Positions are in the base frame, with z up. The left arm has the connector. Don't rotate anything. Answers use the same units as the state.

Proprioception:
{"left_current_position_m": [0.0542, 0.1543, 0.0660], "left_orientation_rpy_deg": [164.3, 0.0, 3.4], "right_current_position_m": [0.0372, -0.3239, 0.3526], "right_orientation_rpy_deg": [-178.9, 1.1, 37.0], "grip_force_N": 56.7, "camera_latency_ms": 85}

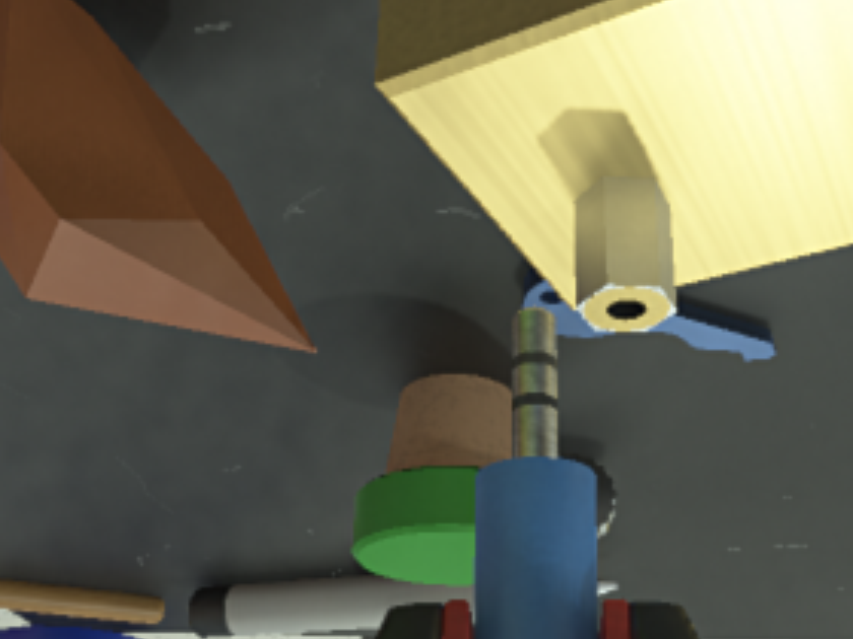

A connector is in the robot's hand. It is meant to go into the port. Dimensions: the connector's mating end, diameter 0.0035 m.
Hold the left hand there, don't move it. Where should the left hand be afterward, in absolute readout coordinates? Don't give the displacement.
[0.0542, 0.1543, 0.0660]
